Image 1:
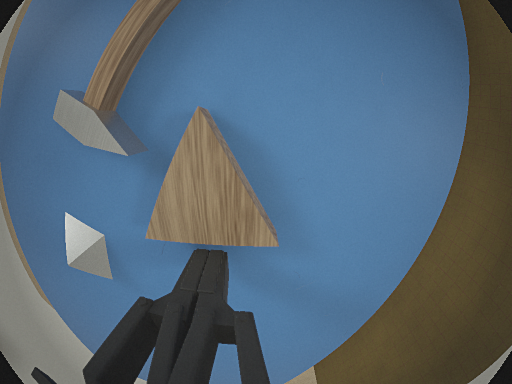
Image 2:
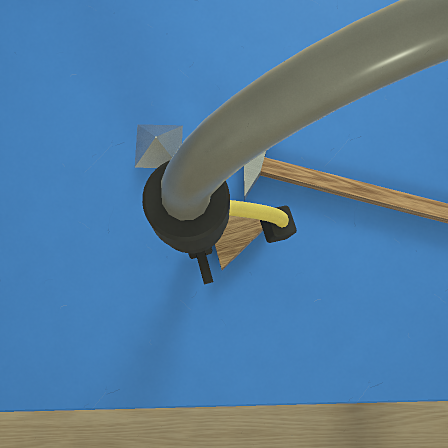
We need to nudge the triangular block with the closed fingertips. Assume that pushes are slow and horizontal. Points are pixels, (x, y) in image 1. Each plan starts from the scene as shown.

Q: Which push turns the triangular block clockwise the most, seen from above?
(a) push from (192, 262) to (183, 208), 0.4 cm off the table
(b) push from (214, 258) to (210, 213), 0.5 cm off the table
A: (a)

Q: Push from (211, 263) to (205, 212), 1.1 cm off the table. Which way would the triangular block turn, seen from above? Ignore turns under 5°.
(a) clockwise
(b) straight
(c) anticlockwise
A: b
